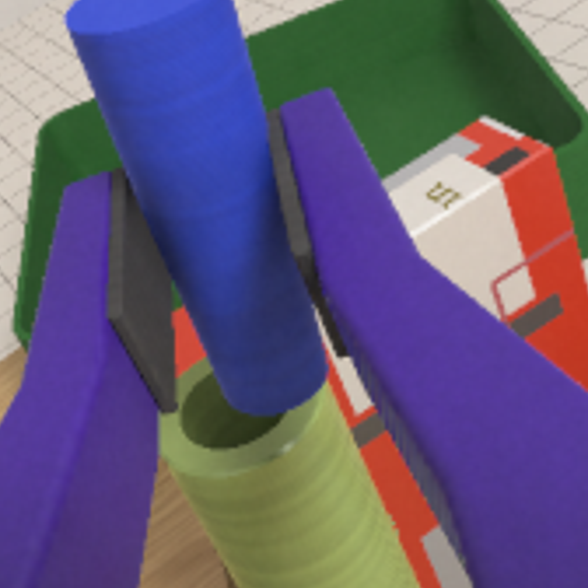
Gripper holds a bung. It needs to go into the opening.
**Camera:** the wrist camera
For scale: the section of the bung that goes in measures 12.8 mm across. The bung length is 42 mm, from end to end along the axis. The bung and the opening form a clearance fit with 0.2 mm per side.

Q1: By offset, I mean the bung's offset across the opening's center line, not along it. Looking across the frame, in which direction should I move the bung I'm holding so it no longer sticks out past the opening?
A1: To the left.
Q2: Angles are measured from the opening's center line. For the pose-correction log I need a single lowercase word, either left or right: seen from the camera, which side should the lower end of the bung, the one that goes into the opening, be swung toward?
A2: right
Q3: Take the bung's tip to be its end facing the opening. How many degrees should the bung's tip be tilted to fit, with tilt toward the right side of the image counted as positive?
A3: 5°
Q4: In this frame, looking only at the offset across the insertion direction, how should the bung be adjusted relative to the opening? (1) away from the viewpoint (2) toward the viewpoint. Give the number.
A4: 1
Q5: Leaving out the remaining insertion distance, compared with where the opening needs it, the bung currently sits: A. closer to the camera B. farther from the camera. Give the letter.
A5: A
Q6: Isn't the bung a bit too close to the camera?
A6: Yes
